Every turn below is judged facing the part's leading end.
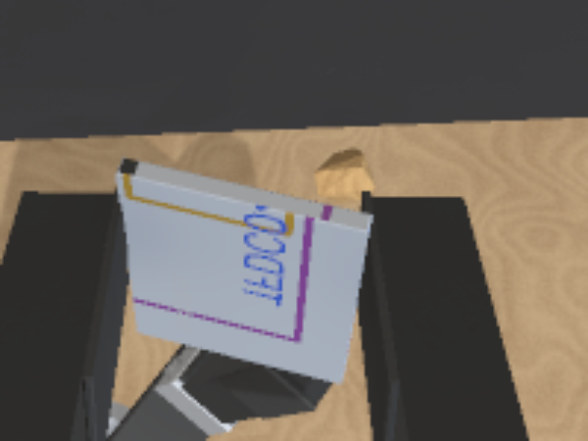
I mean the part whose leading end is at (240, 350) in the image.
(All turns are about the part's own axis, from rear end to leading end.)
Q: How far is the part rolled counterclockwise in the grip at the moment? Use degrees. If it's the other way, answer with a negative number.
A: 15

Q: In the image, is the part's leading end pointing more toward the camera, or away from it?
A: Away
